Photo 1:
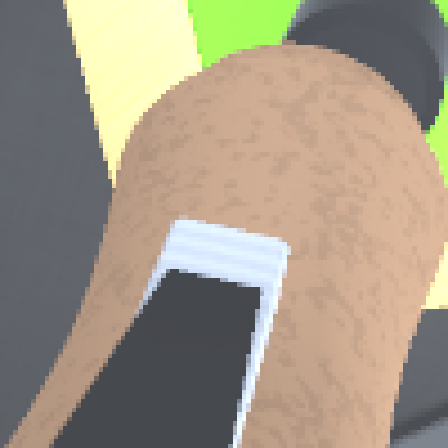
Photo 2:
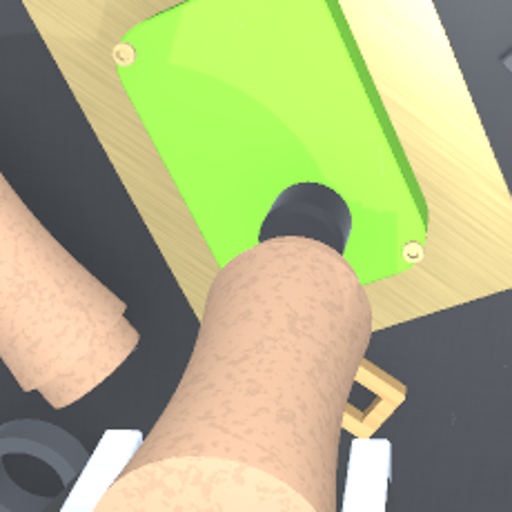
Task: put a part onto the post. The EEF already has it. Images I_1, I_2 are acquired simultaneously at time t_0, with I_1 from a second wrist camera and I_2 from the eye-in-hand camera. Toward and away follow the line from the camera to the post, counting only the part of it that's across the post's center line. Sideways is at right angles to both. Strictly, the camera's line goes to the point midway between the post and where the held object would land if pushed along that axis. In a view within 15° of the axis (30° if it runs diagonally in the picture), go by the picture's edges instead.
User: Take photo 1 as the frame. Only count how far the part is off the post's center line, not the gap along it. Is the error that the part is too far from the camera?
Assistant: Yes

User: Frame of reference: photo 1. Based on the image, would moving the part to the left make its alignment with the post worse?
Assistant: Yes

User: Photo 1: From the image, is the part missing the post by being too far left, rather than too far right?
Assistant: Yes
